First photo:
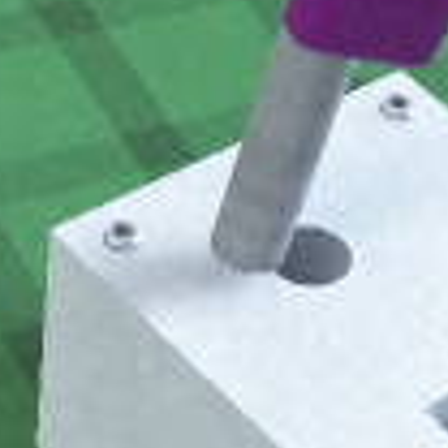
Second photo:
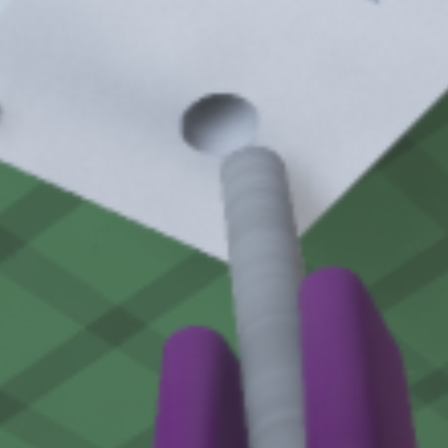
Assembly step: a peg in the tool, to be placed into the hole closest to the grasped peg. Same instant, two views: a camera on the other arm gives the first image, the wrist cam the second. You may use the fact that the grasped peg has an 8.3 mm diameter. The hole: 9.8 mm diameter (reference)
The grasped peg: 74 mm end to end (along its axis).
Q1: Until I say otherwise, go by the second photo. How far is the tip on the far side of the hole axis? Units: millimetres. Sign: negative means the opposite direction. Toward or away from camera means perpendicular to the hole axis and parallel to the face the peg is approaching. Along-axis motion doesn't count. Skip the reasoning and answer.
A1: 6.8
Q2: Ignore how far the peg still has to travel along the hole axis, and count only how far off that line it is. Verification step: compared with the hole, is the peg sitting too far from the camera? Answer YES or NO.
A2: YES
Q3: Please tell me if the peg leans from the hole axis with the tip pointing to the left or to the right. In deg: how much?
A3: 2.0° right
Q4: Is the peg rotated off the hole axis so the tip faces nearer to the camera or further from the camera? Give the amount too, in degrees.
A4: 8.9° further
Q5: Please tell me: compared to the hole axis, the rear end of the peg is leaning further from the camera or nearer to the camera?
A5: Nearer
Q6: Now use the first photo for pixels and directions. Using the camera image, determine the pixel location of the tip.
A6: x=245, y=252
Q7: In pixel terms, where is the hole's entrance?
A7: x=308, y=255
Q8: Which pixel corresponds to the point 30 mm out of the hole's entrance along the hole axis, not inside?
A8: x=343, y=37
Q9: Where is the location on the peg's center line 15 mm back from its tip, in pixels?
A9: x=282, y=146
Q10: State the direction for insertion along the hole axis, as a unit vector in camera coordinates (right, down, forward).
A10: [-0.12, 0.71, 0.70]
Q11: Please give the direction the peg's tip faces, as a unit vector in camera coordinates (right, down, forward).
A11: [-0.28, 0.70, 0.65]
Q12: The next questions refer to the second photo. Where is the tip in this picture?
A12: x=252, y=171
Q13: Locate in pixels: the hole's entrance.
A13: x=219, y=124
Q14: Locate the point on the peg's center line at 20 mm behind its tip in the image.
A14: x=266, y=266
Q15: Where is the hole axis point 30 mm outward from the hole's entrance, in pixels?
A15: x=253, y=301
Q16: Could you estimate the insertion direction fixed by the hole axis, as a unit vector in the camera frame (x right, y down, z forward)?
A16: [-0.17, -0.67, 0.72]
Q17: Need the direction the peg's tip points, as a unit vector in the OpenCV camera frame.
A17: [-0.12, -0.56, 0.82]
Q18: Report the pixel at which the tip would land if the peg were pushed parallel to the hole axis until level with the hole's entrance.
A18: x=250, y=160
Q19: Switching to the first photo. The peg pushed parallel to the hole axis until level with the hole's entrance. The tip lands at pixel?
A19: x=243, y=265
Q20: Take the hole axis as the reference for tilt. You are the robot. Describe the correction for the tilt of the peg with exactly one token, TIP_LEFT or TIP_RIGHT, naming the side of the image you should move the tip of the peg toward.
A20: TIP_RIGHT
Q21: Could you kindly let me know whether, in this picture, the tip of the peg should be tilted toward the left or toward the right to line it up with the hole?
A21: The tip should be tilted toward the right.
